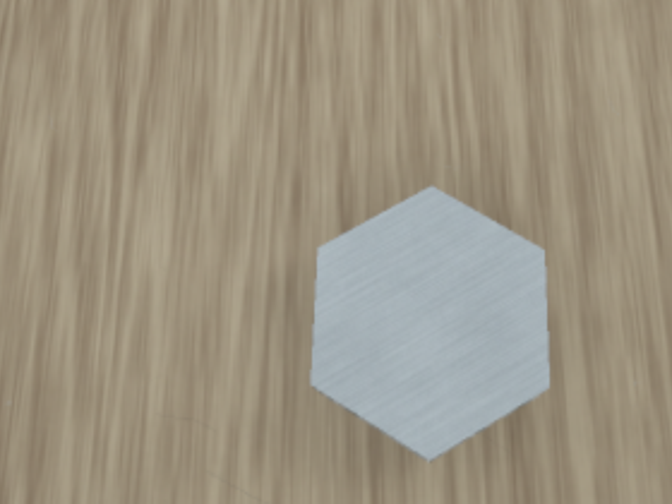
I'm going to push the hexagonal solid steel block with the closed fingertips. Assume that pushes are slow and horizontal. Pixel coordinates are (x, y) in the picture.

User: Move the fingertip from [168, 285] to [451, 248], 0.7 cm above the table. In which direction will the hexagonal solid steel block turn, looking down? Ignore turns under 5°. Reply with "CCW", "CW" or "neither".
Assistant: CW
